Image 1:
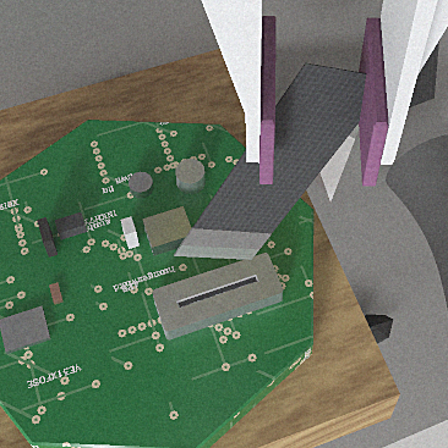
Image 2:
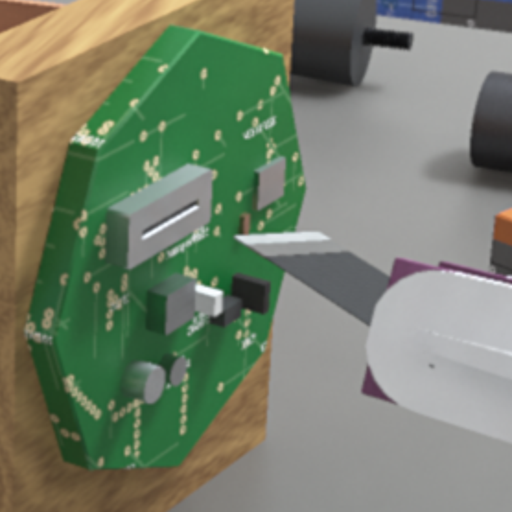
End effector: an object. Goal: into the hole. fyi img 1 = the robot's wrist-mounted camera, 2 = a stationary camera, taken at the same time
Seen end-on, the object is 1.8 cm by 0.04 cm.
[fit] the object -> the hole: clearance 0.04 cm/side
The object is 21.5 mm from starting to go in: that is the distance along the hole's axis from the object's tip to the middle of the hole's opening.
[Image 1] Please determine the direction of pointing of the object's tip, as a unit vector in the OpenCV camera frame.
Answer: [-0.43, 0.64, 0.64]

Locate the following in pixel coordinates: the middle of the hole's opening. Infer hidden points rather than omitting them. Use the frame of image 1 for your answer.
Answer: (217, 291)

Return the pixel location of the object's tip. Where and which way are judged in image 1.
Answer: (213, 257)

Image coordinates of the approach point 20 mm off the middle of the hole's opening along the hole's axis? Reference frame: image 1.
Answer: (214, 251)

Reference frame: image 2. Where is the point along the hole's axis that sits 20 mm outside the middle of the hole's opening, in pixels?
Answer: (266, 243)

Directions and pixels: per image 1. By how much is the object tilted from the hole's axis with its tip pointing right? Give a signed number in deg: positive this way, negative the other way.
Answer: -26

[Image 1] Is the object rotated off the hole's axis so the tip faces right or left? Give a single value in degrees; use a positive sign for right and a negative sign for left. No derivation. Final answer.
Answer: -26

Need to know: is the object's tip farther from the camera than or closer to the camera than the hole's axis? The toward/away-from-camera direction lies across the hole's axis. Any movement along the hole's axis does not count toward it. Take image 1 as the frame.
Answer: closer

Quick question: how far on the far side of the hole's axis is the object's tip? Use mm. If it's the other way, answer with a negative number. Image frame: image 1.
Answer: -1.9

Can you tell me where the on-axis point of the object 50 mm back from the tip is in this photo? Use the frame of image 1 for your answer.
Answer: (327, 101)

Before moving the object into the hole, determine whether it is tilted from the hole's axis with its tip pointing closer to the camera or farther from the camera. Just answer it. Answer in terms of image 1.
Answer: closer

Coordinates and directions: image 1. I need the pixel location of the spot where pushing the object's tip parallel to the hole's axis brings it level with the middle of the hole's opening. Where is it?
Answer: (216, 299)

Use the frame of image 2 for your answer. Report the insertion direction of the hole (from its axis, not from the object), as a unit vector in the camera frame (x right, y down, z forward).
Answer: [-0.77, -0.27, 0.58]

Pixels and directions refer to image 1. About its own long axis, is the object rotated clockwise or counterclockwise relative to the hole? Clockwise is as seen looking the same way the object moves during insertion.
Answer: clockwise

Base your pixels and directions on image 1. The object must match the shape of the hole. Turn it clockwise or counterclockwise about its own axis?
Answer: counterclockwise

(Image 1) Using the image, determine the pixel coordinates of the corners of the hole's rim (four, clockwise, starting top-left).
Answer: (177, 302), (255, 276), (257, 280), (179, 306)

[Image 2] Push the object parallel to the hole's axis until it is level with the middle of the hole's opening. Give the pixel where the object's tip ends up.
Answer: (174, 208)

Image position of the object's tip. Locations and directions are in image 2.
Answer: (276, 234)

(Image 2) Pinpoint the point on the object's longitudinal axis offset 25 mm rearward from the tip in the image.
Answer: (357, 286)

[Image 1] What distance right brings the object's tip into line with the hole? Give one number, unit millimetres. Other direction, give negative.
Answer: 0.4

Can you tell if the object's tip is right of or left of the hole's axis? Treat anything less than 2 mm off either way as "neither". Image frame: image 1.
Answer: neither

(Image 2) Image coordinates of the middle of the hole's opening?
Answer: (171, 218)

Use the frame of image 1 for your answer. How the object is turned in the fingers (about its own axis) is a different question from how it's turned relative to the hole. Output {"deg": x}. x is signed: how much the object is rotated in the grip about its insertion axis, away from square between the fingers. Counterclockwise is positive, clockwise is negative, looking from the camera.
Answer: {"deg": 16}

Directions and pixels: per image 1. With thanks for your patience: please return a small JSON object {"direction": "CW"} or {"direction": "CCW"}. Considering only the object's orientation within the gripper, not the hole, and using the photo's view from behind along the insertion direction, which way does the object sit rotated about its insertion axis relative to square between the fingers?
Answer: {"direction": "CCW"}

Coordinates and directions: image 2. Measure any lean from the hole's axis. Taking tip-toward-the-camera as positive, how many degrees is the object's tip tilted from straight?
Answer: -25 degrees
